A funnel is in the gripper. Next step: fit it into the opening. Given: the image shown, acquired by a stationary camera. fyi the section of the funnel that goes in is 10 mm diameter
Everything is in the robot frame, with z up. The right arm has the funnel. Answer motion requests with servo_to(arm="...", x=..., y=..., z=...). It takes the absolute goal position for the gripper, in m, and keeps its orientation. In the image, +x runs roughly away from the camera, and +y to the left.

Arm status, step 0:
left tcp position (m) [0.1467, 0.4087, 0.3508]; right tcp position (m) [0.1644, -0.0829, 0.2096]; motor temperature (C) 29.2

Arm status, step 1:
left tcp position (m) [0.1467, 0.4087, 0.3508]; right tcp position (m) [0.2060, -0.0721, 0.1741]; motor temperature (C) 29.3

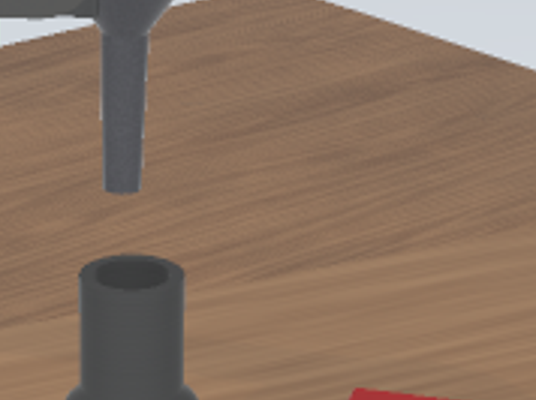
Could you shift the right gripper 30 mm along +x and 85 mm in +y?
servo_to(arm="right", x=0.2360, y=0.0129, z=0.1741)
